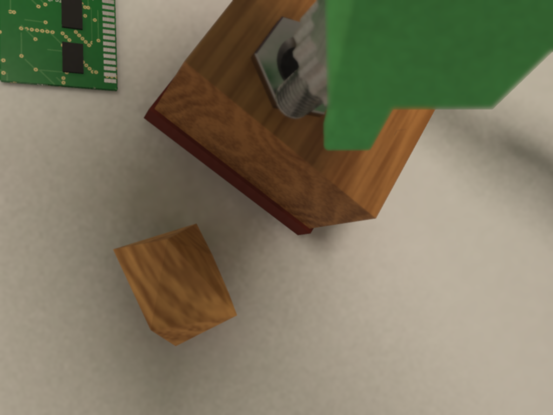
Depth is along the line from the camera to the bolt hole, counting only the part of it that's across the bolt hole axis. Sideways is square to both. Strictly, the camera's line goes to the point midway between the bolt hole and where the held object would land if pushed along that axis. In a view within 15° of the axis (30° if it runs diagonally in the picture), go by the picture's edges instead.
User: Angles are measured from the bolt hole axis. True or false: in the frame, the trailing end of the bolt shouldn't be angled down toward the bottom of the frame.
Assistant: False

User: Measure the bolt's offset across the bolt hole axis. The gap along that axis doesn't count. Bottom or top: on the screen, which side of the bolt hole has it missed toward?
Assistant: bottom

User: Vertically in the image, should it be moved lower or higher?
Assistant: Higher

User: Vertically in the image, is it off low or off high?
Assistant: Low

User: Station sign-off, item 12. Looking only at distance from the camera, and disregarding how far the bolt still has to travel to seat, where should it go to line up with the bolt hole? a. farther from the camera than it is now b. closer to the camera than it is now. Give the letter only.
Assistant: a
